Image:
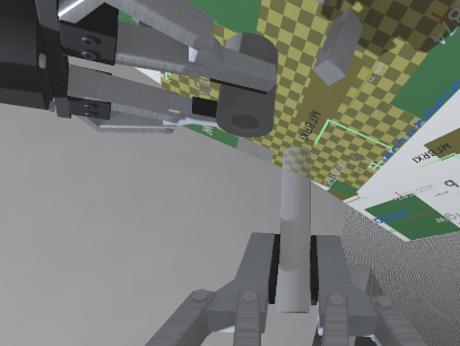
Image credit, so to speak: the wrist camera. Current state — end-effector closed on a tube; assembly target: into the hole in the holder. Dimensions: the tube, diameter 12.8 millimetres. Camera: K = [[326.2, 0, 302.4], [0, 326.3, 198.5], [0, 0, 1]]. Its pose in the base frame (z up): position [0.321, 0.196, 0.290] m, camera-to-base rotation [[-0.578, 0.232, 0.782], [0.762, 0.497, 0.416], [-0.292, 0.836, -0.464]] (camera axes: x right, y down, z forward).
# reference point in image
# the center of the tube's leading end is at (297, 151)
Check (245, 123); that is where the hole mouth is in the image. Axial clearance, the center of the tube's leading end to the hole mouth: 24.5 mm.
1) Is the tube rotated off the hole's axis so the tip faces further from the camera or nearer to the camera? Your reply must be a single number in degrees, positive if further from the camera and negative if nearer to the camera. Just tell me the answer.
-2

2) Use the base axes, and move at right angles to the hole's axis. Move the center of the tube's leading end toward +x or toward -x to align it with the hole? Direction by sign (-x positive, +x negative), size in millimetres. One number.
-32

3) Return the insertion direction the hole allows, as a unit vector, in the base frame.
[0.00, -0.32, -0.95]

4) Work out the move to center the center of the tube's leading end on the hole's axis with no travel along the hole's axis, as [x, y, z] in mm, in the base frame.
[32.3, -12.2, 4.1]

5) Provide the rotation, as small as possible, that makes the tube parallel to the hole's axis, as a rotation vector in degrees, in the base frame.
[2, -1, 0]

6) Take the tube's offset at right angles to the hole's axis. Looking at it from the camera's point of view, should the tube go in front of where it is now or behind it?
behind

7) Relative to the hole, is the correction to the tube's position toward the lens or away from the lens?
Away from the lens

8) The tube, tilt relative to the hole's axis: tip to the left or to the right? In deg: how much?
1 degree left

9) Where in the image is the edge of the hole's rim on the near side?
(244, 116)

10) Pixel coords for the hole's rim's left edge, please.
(230, 122)

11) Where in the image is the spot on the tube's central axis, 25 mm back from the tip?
(295, 204)

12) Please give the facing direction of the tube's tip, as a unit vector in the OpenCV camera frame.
[0.01, -0.96, 0.28]

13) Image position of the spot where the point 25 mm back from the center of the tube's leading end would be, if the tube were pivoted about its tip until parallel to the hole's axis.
(294, 203)

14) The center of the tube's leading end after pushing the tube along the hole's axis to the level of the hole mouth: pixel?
(298, 104)

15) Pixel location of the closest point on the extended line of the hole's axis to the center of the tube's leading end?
(240, 165)
